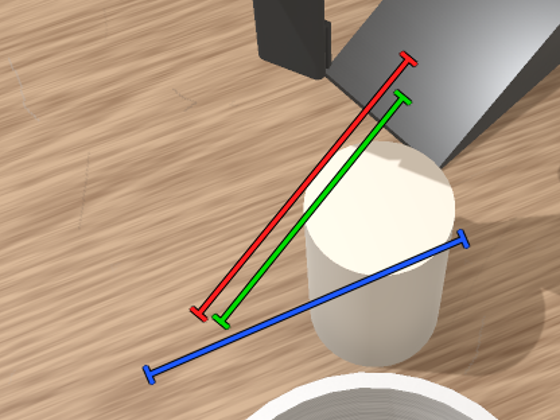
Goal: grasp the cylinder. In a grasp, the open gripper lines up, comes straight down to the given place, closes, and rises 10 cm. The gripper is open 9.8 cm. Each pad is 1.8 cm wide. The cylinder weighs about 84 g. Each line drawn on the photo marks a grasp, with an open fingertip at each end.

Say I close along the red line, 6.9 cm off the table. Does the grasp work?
No.
